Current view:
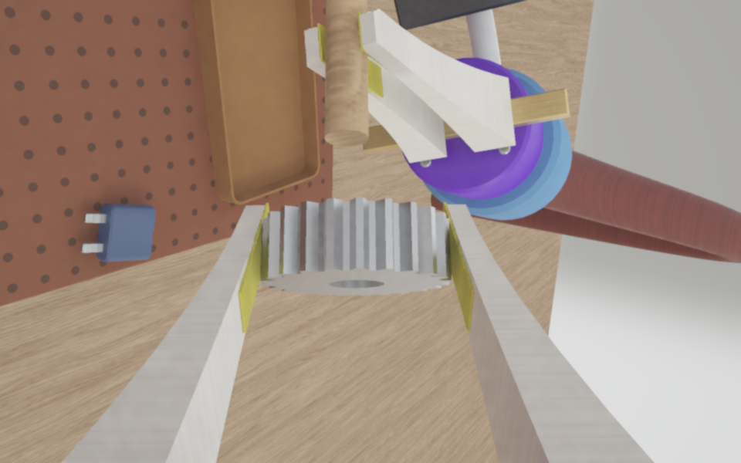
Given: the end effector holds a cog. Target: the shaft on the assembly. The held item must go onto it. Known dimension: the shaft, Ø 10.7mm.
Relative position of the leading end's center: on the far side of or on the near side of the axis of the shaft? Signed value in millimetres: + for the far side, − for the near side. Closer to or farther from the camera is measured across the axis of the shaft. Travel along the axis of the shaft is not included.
2.3
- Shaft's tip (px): (346, 138)
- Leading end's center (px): (356, 223)
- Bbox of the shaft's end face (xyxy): [324, 129, 368, 146]
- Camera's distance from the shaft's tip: 14.7 cm
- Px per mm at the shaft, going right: 4.1
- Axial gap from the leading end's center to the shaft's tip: 20.9 mm
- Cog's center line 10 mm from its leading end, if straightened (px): (356, 264)
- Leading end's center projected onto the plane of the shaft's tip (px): (355, 142)
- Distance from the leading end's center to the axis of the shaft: 3.2 mm
